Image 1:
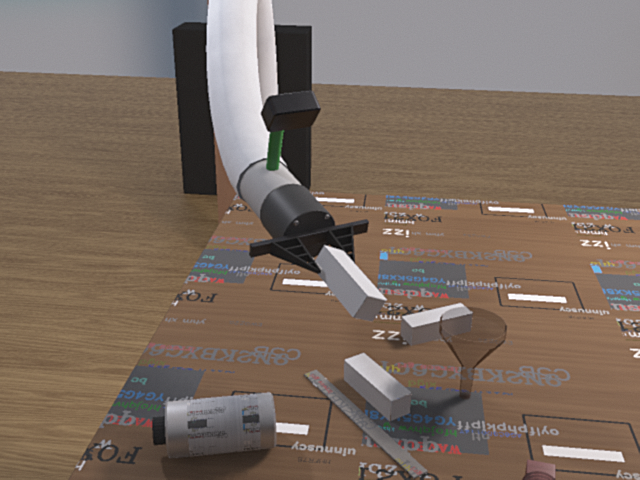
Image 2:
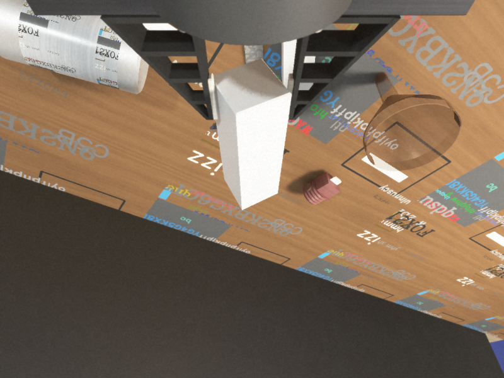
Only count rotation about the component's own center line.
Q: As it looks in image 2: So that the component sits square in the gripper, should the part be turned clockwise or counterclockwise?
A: clockwise
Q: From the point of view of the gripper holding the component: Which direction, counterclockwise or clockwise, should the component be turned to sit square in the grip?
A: clockwise
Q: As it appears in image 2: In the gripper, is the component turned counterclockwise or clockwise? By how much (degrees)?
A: counterclockwise, 28 degrees
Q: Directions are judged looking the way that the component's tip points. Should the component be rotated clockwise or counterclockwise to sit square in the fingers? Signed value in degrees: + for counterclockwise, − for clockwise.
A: -28
